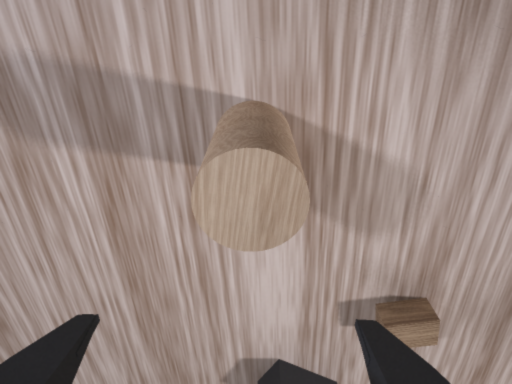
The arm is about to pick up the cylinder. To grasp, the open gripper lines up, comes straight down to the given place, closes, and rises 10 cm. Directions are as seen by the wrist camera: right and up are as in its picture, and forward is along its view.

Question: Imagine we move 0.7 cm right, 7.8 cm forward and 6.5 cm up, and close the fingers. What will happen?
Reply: It's held firmly, and lifts cleanly.

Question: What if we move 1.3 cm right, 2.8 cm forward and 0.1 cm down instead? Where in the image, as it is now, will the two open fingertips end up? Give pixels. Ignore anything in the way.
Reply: (150, 297) and (363, 302)

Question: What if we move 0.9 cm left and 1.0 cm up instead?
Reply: (77, 294) and (333, 299)
